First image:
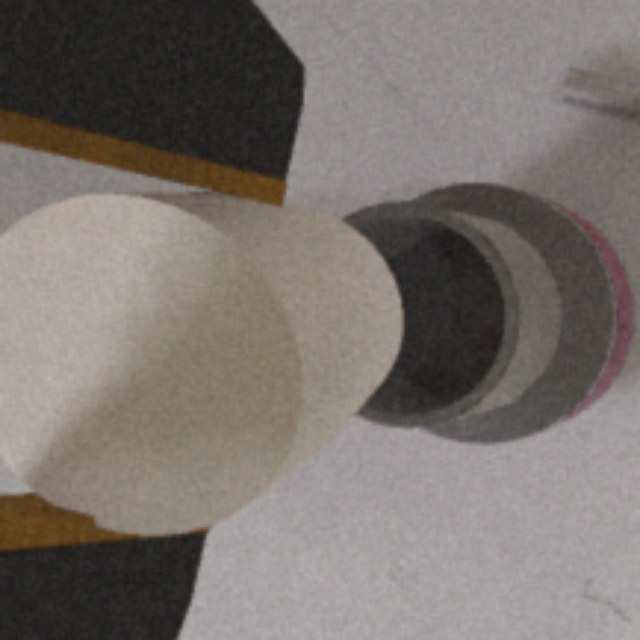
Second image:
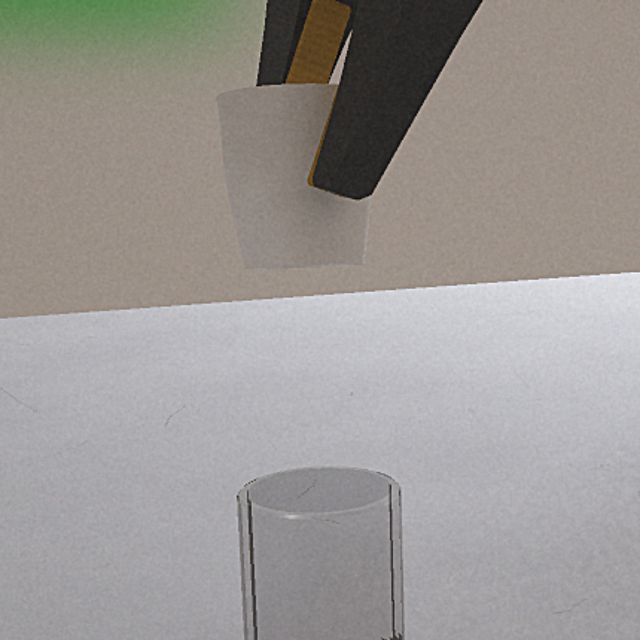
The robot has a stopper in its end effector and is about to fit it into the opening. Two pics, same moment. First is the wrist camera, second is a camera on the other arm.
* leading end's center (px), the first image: (299,312)
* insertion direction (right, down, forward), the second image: [0.01, 0.98, 0.21]
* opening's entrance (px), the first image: (404,315)
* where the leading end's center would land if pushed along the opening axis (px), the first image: (418,311)
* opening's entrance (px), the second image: (319,489)
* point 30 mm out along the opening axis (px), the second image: (312,286)
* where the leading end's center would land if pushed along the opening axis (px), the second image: (313,492)
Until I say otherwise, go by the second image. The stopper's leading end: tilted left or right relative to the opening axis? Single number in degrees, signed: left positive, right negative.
-1
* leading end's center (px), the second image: (304,266)
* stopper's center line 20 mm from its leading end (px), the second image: (296,122)
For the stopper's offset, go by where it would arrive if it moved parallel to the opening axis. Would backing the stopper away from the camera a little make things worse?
No
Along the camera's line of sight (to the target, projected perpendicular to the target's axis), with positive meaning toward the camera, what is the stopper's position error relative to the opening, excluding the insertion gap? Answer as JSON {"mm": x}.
{"mm": 1.1}
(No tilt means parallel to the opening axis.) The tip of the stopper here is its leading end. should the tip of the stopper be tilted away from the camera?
yes
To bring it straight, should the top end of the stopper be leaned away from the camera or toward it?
Lean it 9 degrees toward the camera.
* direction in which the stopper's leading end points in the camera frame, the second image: [0.05, 1.00, 0.06]
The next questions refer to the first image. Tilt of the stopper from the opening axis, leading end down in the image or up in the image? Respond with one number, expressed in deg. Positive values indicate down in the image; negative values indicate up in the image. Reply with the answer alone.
-8
